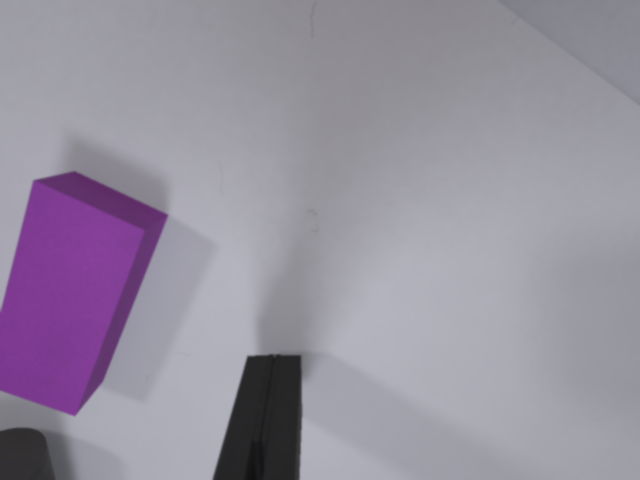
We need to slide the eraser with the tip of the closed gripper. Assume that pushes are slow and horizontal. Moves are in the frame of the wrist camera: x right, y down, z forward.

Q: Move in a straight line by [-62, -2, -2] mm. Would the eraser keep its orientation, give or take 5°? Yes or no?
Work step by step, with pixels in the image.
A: The push goes from [276, 383] to [35, 377].
In the image, it goes mostly left.
The center of mass is at [74, 300].
The push's line passes below the center of mass.
Pushing left, below the center of mass, turns it clockwise.
Answer: No
